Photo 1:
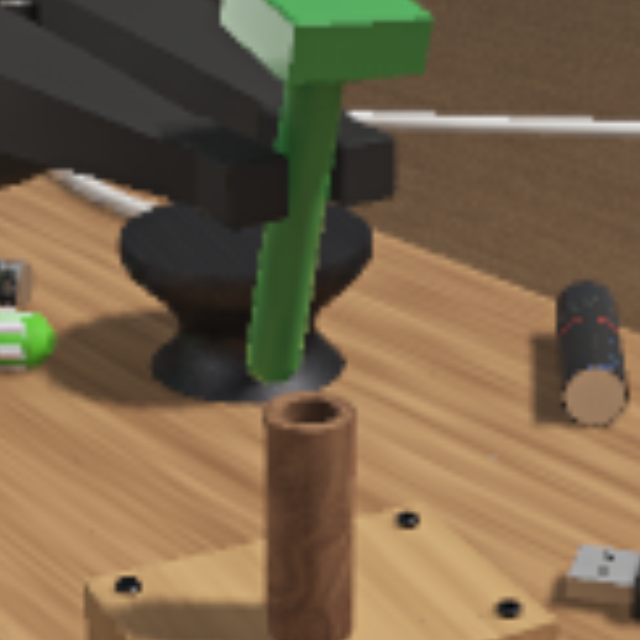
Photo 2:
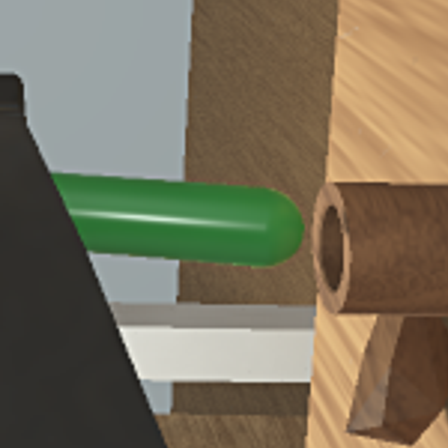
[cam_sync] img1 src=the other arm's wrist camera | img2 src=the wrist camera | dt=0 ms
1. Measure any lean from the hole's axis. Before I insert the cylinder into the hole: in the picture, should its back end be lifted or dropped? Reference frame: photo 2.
Dropped
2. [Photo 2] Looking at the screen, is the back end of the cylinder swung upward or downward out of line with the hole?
upward
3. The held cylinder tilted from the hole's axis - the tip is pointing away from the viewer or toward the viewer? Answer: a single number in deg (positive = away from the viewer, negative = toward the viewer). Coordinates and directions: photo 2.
-11
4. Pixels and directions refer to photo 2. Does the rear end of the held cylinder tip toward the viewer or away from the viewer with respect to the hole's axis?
Away
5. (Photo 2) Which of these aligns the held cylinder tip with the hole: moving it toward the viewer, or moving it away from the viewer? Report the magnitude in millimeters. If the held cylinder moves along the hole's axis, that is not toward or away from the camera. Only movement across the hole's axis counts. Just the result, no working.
Away, 5 mm
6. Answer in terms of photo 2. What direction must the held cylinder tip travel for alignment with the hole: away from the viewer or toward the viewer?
Away
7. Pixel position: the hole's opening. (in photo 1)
(309, 410)
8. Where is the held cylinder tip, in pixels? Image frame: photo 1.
(270, 379)
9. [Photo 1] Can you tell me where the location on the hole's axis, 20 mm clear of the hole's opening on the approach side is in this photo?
(309, 276)
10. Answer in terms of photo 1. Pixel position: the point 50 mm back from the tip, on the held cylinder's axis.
(320, 49)
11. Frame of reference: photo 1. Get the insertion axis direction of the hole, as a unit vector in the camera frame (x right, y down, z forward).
[0.00, 0.95, 0.30]
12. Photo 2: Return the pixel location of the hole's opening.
(330, 247)
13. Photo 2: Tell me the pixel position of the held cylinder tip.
(303, 230)
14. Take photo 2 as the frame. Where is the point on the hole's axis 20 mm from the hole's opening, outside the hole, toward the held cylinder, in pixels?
(130, 243)
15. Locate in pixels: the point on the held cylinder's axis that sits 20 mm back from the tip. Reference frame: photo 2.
(95, 213)
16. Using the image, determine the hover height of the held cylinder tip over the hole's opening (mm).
4 mm
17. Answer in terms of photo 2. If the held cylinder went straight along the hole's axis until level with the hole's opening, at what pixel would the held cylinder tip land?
(346, 231)
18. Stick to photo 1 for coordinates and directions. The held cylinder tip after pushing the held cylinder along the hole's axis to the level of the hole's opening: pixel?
(270, 406)
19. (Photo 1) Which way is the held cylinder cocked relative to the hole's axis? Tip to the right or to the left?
Left
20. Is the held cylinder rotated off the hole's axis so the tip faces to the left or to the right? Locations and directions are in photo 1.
Left
